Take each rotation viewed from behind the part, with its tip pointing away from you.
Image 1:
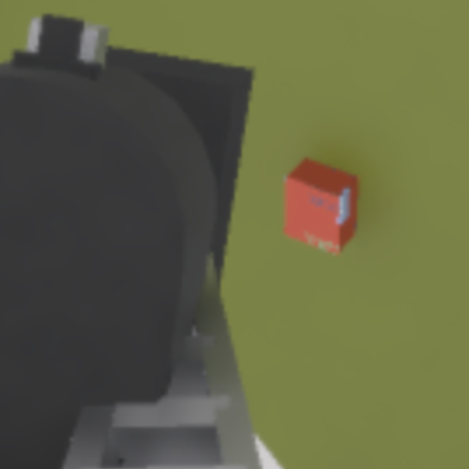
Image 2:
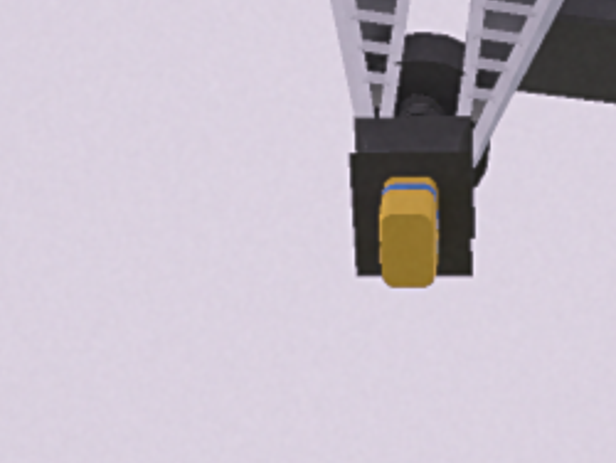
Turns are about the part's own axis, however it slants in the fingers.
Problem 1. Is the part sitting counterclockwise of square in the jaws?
no
